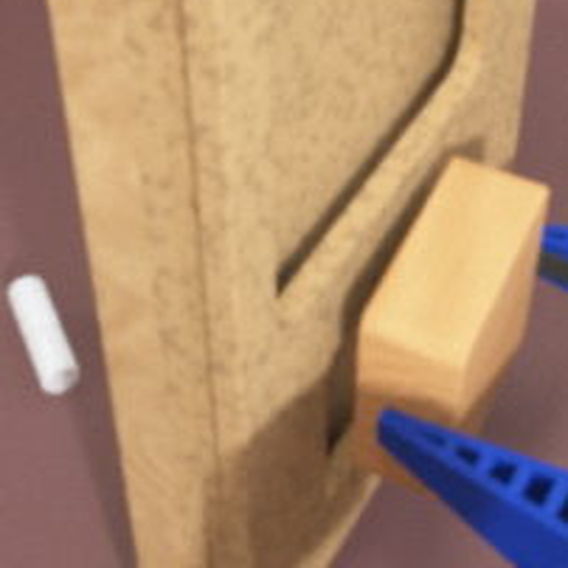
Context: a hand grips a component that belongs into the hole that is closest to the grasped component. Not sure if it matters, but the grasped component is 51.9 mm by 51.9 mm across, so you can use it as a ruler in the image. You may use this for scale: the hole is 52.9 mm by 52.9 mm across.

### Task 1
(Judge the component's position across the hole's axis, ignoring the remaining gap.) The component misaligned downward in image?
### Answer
No
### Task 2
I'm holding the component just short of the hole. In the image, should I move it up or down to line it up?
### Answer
down
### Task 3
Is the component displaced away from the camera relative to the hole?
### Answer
No
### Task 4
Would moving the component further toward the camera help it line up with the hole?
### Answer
No
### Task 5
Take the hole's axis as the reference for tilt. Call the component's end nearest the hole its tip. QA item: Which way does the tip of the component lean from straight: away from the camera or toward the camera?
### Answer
The tip leans 3° toward the camera.
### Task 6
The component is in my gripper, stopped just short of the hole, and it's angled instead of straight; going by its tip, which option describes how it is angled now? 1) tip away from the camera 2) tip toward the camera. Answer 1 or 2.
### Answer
2
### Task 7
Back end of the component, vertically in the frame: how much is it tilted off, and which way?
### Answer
3°, up
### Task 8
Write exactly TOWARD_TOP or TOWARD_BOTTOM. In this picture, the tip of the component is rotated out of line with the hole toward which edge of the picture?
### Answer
TOWARD_BOTTOM
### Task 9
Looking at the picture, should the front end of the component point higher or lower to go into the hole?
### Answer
higher
